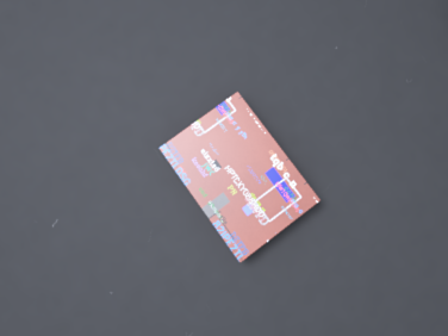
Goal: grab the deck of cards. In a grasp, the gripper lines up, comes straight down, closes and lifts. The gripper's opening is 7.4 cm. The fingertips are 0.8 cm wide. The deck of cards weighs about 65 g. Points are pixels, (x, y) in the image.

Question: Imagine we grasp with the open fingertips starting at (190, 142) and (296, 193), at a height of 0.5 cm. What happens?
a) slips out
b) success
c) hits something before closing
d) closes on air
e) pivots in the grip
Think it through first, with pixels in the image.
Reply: Way in: a finger hits the deck of cards at (185, 143).
Answer: c
